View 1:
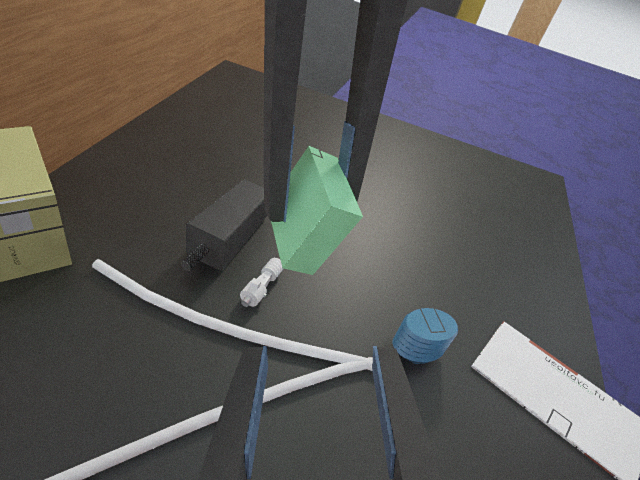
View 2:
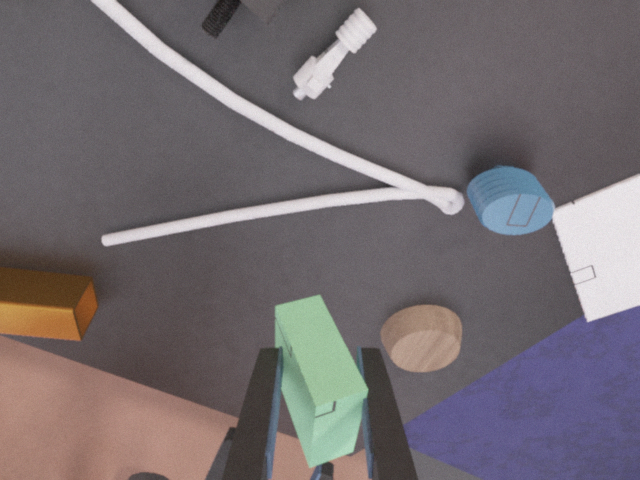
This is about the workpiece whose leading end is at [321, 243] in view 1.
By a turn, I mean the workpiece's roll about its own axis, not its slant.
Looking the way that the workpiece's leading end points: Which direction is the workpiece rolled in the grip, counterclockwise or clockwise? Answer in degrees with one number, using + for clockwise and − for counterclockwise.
-21
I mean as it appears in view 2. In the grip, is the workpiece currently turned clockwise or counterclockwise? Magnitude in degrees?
Counterclockwise, 21°
